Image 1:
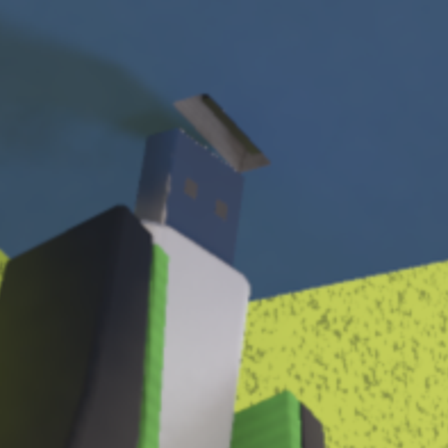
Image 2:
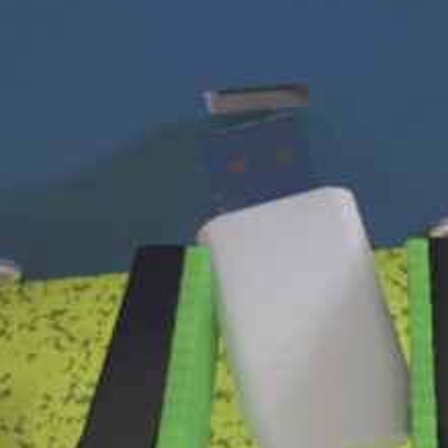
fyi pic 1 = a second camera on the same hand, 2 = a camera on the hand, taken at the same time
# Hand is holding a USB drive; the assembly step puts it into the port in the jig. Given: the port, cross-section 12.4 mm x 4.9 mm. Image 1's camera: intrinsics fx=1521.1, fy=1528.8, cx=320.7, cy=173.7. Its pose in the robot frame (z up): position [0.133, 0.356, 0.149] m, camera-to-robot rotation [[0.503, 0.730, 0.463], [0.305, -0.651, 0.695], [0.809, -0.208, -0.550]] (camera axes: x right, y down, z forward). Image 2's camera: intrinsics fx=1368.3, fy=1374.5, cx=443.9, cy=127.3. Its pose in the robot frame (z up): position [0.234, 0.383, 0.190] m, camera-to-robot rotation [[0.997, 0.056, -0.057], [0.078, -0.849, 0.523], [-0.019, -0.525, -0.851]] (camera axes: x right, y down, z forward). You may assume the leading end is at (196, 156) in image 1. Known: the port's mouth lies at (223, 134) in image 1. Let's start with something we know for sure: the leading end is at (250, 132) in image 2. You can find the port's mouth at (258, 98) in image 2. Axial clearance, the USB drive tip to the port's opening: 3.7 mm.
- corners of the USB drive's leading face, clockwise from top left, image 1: (145, 135), (178, 126), (246, 176), (214, 183)
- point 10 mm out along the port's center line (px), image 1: (199, 205)
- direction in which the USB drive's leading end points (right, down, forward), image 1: [0.09, -0.88, 0.46]
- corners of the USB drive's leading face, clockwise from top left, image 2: (199, 135), (297, 109), (299, 129), (204, 154)
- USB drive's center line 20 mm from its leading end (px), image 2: (292, 274)
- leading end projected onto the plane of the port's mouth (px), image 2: (250, 106)
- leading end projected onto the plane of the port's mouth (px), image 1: (205, 130)
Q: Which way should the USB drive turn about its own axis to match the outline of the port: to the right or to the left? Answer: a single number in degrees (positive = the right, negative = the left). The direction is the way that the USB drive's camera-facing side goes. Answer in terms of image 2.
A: -2
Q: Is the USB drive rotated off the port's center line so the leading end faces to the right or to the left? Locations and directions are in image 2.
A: left
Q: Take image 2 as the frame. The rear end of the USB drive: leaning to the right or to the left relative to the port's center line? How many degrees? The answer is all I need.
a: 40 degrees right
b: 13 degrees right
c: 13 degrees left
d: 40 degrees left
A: b
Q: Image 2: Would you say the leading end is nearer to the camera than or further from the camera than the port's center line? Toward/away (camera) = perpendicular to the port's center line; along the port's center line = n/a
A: further
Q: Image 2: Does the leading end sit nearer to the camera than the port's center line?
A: no
